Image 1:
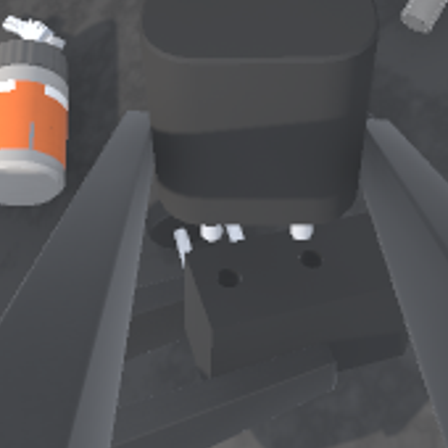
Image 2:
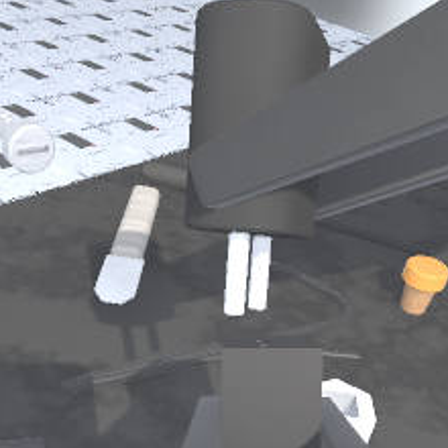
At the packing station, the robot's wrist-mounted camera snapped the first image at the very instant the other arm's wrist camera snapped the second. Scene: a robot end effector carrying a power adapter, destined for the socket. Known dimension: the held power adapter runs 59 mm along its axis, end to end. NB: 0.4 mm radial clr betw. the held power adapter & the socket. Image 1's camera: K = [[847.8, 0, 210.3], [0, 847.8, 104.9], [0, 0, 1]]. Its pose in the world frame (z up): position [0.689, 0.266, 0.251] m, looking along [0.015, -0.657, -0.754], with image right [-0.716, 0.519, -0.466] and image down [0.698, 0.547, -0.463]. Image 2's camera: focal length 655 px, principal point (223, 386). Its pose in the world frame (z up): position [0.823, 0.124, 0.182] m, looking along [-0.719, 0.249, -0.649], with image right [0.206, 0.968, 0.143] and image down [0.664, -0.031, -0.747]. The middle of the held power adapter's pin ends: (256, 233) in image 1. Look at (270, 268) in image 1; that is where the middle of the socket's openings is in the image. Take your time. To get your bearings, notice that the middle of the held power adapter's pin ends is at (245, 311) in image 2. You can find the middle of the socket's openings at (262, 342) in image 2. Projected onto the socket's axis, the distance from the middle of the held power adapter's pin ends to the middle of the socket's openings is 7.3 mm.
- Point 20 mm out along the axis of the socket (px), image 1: (276, 203)
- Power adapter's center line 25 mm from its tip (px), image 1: (257, 154)
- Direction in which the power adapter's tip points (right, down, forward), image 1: [0.03, 0.72, 0.70]
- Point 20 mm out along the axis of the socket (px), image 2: (263, 256)
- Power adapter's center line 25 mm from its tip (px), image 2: (254, 199)
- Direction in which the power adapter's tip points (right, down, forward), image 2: [-0.07, 0.98, 0.21]
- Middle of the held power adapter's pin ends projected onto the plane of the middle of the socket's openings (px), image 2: (245, 343)
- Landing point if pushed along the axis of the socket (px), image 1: (254, 256)
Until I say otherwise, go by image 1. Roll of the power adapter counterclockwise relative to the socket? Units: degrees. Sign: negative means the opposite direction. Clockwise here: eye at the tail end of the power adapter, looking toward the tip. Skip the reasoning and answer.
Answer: -18
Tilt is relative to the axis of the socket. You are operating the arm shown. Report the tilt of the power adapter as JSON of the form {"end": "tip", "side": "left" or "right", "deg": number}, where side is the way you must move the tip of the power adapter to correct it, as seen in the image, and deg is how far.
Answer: {"end": "tip", "side": "left", "deg": 2}
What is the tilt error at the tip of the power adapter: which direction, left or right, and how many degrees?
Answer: Right, 2°
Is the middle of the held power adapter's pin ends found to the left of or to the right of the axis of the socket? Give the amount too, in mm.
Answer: 3.6 mm left
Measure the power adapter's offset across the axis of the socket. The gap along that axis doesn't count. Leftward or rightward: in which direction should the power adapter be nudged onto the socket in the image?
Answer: Rightward
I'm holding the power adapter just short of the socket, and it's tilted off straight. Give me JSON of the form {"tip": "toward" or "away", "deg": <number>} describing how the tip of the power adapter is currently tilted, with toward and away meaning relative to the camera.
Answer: {"tip": "away", "deg": 5}
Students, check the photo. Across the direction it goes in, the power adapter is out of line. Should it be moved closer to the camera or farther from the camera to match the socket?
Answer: Closer
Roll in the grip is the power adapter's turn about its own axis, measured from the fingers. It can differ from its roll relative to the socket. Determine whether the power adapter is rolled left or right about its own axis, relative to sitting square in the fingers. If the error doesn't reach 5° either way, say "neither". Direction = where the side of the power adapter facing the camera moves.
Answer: neither
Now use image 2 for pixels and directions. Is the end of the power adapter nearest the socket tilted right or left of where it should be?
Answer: left
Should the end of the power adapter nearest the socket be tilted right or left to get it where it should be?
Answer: right
